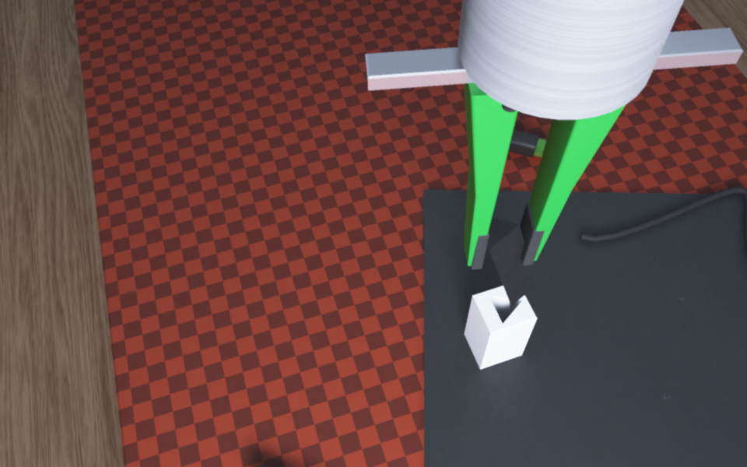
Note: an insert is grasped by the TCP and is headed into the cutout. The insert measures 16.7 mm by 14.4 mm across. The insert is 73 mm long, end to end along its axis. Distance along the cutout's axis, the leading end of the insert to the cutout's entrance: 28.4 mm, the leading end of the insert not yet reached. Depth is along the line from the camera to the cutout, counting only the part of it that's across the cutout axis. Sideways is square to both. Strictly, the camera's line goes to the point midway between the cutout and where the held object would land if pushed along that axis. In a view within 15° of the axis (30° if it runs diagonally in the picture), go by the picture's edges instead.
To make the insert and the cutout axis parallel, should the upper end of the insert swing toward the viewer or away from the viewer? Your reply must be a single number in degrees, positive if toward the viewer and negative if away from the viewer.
-12

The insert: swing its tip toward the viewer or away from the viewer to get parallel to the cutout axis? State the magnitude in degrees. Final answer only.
toward, 12°

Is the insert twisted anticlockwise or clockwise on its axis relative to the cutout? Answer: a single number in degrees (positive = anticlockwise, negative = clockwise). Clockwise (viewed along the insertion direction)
-14

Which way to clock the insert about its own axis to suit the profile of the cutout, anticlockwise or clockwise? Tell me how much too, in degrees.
anticlockwise, 14°

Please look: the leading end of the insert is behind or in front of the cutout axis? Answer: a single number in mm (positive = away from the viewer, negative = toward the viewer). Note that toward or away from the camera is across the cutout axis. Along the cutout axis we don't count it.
-3

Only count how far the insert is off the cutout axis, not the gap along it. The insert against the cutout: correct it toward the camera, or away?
away
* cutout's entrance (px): (504, 306)
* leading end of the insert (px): (517, 289)
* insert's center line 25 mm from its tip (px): (511, 271)
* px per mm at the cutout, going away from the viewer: 1.6
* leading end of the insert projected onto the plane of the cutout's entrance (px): (509, 313)
